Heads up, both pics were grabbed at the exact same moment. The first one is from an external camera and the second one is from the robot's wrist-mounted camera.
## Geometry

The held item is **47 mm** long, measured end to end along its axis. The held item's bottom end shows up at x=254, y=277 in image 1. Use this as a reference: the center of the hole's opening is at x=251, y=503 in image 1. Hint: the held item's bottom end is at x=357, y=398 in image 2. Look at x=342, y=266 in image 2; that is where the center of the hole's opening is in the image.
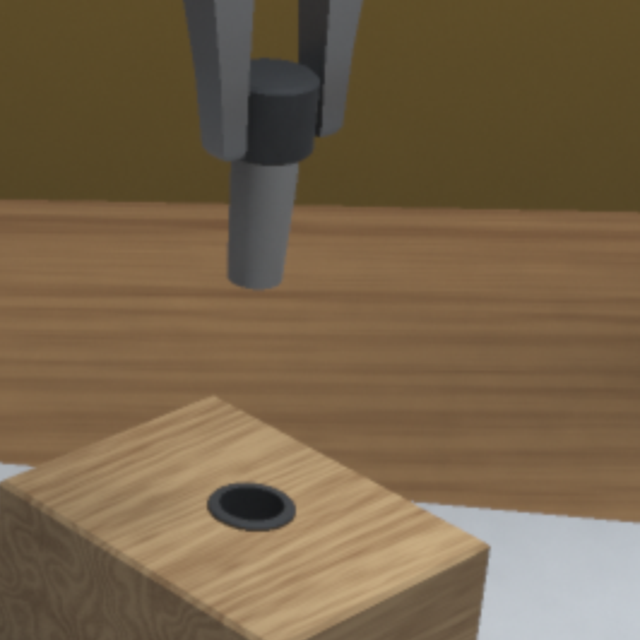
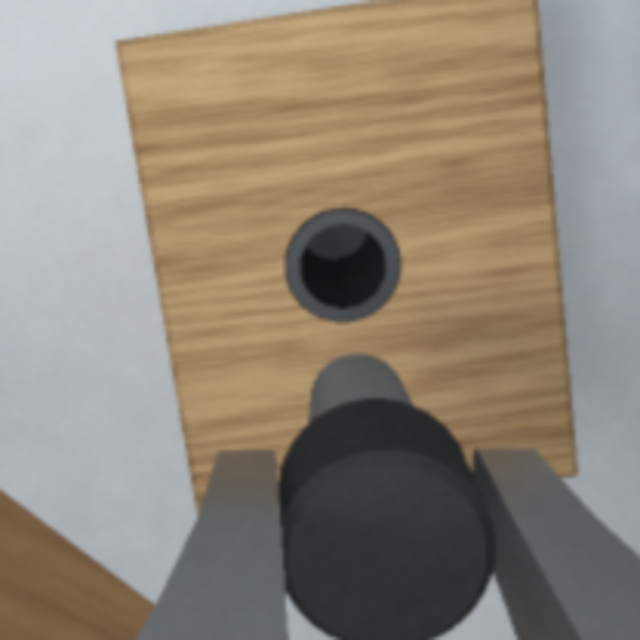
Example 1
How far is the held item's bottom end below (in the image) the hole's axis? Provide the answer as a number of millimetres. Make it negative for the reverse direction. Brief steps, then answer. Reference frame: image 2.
Leading end at x=357, y=398, hole at x=342, y=266
Gap along the axis ≈ 52.8 mm
Pushed straight in, it lands at x=340, y=304
Its miss has a component of 37.8 px down in the image
Scale that way ≈ 5.76 px/mm
Offset = 37.8 / 5.76 = 6.6 mm
Answer: 6.6
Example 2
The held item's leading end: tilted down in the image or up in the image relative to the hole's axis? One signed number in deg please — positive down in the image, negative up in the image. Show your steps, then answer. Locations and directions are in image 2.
Leading end at x=357, y=398
30 mm back along its center line: x=373, y=487
If it were straight, that would be at x=373, y=487
The difference has a component of 0.0 px up in the image
At about 9.09 px/mm, that's 0.0 / 9.09 = 0.0 mm
Its tail end leans asin(0.0 / 30) = 0° that way
Answer: 0
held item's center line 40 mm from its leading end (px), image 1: x=270, y=103
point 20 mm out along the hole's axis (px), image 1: x=259, y=424
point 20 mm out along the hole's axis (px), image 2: x=348, y=292
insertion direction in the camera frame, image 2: [0.04, -0.26, 0.97]
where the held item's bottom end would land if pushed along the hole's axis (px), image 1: x=235, y=490
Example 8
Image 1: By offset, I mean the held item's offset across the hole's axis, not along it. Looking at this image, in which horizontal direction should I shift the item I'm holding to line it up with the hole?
To the right.
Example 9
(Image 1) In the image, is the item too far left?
Yes
